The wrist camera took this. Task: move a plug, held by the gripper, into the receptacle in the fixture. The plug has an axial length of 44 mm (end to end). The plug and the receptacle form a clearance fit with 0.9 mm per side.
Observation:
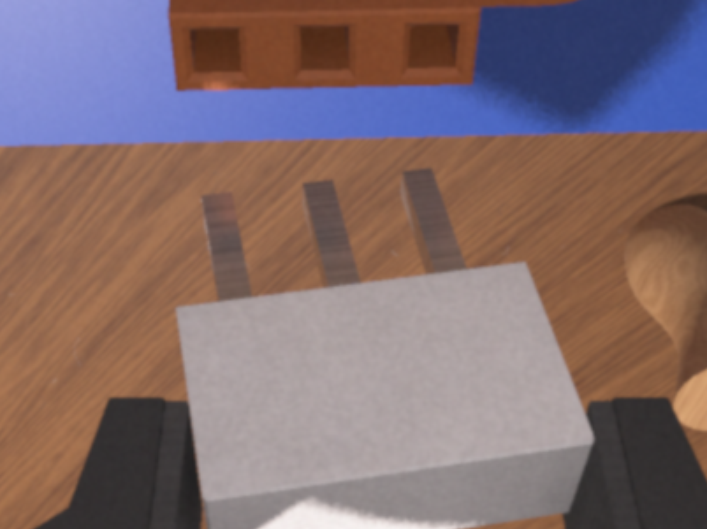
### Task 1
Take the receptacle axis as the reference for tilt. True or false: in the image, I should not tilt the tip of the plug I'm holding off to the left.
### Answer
True
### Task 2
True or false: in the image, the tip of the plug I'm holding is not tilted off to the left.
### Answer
False
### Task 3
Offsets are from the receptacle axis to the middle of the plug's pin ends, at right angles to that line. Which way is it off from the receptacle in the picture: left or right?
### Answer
Left
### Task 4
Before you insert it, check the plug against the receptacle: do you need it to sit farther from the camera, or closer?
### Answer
Closer
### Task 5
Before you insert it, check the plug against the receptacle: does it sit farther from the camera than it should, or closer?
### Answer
Farther
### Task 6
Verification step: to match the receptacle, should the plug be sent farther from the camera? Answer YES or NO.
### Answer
NO
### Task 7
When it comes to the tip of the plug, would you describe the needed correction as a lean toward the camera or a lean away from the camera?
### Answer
Away
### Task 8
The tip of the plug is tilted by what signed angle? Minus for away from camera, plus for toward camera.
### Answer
+5.2°
